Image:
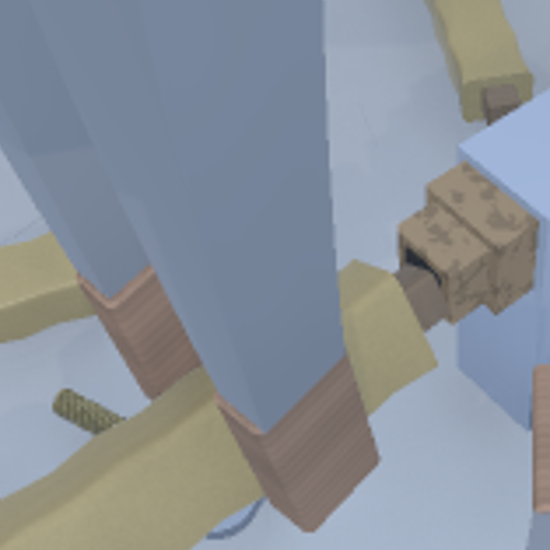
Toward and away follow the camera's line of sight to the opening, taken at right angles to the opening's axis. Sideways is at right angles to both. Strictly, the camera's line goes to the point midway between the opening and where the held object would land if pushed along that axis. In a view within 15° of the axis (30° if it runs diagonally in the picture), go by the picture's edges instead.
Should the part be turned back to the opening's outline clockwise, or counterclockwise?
clockwise
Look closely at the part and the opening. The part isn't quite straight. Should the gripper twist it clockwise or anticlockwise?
clockwise
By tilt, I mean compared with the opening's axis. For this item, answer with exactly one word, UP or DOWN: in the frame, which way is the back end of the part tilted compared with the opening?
DOWN
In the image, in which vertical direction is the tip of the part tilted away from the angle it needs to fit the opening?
Up
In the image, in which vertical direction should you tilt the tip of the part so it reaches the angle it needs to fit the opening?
Down
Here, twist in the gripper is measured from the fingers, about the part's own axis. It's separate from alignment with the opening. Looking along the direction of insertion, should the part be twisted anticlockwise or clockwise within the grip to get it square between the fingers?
clockwise
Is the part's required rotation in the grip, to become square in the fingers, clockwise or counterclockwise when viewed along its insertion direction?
Clockwise
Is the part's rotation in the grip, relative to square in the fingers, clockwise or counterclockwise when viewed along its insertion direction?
Counterclockwise
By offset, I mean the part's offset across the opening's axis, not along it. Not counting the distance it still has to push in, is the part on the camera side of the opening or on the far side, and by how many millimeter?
On the camera side, 4 mm.
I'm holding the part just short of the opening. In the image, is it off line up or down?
down
